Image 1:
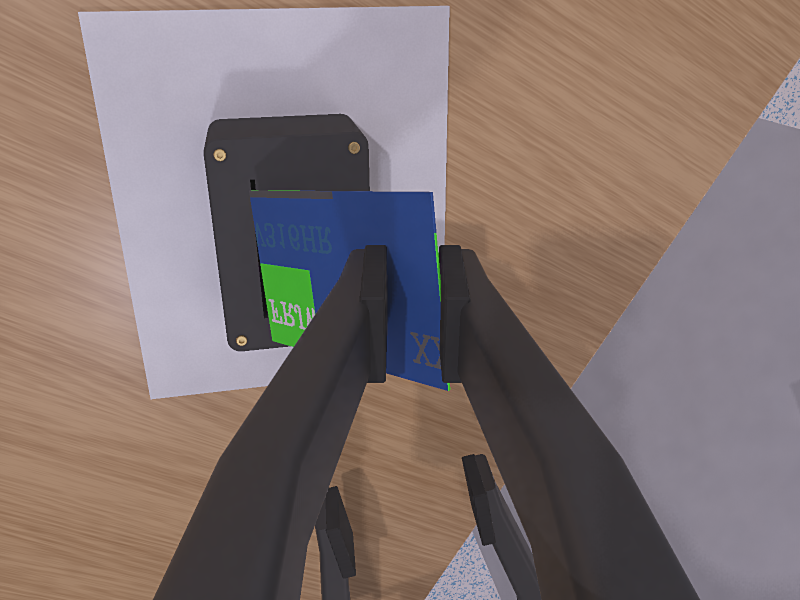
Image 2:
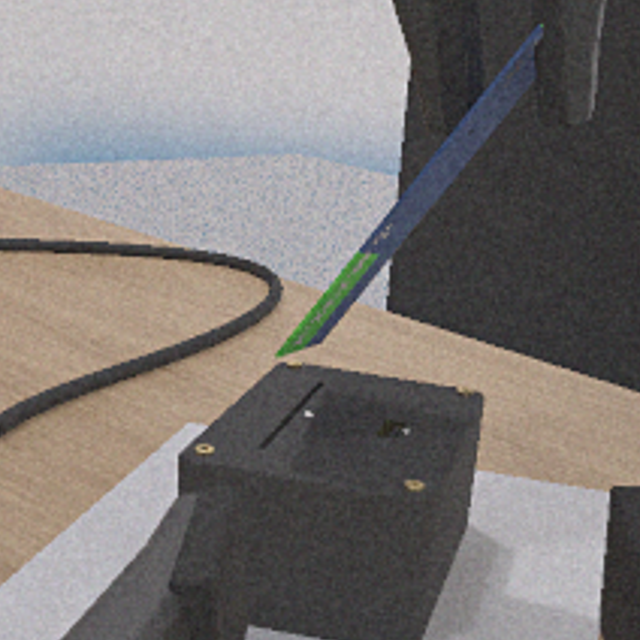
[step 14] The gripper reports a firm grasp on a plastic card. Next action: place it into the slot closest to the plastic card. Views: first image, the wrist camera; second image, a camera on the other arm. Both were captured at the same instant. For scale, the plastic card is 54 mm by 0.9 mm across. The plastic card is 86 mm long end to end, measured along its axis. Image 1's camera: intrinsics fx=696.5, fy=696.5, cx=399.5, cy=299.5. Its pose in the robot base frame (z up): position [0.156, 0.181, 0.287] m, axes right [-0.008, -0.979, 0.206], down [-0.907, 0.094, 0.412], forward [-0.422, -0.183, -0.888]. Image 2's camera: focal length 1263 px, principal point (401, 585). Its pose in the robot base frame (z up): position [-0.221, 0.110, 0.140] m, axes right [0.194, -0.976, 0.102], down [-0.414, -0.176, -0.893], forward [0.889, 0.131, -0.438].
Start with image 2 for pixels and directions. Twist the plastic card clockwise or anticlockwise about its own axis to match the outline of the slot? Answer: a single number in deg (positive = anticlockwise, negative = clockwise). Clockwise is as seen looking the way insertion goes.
0
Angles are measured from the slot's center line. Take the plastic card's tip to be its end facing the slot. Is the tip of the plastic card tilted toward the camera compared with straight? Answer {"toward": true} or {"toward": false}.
{"toward": true}
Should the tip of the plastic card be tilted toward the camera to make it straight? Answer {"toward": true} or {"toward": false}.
{"toward": false}
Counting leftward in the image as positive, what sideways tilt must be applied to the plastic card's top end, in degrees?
34°
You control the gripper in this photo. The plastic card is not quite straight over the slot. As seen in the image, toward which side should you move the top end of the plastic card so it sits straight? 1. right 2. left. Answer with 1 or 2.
2
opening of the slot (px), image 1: (259, 251)
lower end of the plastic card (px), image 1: (261, 267)
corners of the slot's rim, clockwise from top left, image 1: (250, 181), (254, 181), (268, 316), (263, 316)
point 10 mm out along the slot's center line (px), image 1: (260, 261)
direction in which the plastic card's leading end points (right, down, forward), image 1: [-0.69, -0.12, 0.71]
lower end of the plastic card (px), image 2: (299, 349)
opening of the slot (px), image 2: (293, 413)
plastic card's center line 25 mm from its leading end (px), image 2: (366, 266)
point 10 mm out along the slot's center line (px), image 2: (296, 373)
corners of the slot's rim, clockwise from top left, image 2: (318, 382), (324, 383), (264, 448), (257, 447)
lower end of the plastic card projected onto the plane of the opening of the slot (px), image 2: (295, 413)
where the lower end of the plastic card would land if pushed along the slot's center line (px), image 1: (260, 251)
